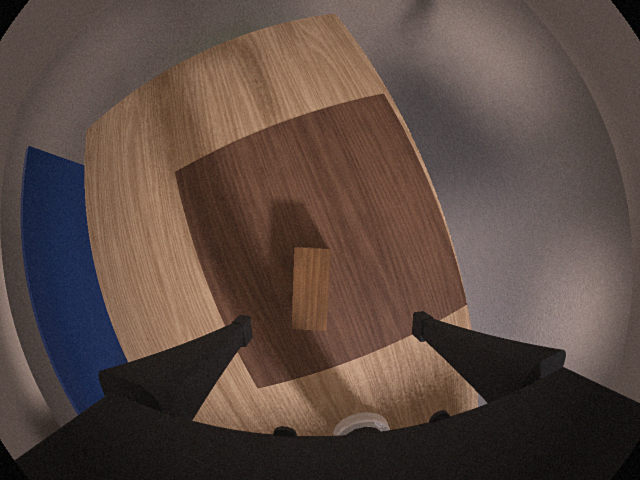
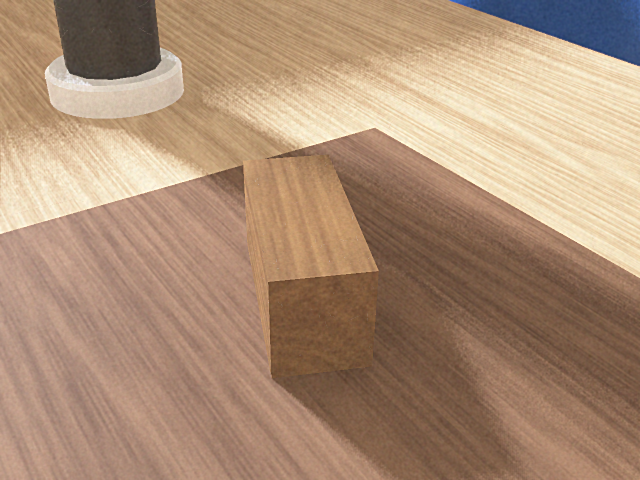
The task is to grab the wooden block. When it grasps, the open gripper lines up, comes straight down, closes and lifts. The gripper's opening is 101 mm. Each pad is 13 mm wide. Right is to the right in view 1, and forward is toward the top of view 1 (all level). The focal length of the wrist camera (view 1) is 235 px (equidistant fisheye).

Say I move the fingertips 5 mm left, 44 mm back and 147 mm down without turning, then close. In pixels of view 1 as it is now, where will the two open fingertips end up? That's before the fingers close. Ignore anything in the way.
(280, 320) and (360, 319)

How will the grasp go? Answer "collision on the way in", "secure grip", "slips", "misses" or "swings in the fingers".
secure grip

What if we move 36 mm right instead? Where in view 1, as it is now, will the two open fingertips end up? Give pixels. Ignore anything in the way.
(309, 329) and (457, 317)

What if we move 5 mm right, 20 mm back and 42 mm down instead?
(272, 333) and (396, 329)

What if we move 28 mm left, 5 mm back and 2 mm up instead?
(211, 331) and (370, 335)

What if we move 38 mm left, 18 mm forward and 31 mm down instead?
(214, 287) and (348, 289)

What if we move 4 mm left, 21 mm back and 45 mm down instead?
(263, 331) and (385, 329)

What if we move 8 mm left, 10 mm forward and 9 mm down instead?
(243, 307) and (397, 305)

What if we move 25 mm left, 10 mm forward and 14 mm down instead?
(222, 304) and (371, 305)

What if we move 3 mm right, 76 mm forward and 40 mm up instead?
(230, 186) and (452, 189)
